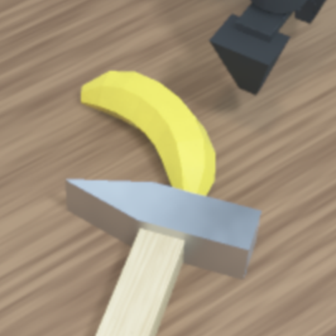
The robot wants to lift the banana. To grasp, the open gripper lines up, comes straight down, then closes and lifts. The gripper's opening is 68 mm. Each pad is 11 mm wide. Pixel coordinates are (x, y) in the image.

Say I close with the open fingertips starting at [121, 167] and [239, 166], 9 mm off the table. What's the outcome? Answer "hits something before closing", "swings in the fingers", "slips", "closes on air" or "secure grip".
secure grip
